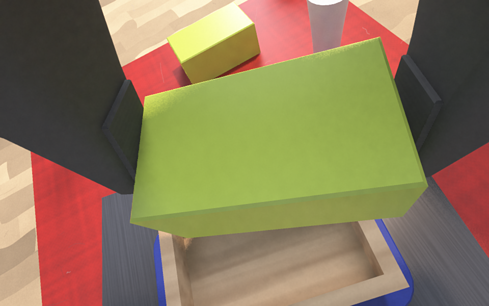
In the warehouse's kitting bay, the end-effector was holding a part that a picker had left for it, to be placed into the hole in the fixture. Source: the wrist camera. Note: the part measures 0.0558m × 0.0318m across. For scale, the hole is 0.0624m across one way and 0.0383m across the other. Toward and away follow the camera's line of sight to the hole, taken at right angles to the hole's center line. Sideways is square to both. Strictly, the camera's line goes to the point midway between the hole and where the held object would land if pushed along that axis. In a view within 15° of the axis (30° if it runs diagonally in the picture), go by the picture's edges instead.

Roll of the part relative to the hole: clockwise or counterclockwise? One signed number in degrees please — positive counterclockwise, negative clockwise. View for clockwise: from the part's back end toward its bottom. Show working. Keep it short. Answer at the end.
Across its bottom, its midline runs from (192, 185) to (382, 155)
Matched to the hole, that would run from (194, 206) to (373, 133)
So it's rolled about 14° clockwise
Final answer: -14
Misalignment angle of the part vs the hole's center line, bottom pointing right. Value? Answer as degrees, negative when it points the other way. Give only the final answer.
7
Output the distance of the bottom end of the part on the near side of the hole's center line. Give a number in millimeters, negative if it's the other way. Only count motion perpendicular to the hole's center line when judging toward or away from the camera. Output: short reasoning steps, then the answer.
Bottom at (279, 171), hole at (264, 244)
Gap along the axis ≈ 23.2 mm
Pushed straight in, it lands at (286, 199)
Its miss has a component of 31.1 px to the far side
Scale that way ≈ 2.89 px/mm
Offset = 31.1 / 2.89 = 10.8 mm
Final answer: -10.8
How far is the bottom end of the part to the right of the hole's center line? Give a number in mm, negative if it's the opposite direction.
13.4
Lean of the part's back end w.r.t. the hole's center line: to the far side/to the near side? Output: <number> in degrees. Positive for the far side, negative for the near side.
-3
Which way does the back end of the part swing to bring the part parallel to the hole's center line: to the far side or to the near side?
Far side
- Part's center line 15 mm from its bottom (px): (266, 151)
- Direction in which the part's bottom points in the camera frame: [0.31, 0.38, 0.87]
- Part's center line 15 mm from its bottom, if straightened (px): (271, 145)
